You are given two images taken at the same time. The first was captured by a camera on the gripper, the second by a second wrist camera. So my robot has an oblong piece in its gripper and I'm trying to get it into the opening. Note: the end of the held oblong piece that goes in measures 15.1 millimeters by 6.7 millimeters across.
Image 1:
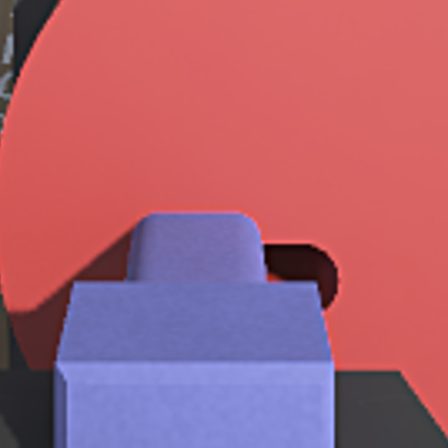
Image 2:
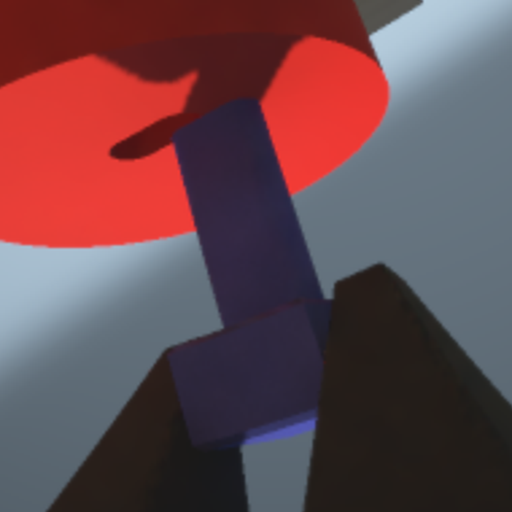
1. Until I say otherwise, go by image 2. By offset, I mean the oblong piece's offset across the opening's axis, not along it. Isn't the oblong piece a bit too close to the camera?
Yes

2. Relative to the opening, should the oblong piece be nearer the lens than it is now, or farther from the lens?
Farther

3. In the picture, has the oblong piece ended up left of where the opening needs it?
No

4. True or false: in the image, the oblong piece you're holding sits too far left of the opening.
False

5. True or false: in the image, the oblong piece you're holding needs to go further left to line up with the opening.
True
